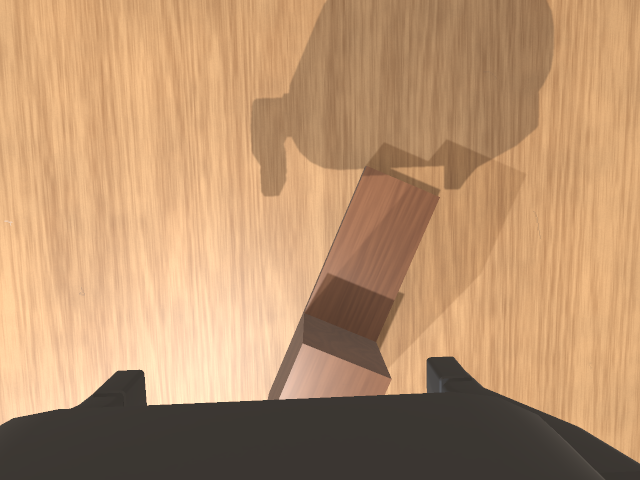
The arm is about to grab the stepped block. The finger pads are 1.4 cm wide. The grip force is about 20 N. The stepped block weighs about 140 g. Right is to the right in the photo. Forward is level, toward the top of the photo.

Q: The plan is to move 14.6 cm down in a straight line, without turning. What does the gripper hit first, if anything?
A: The stepped block
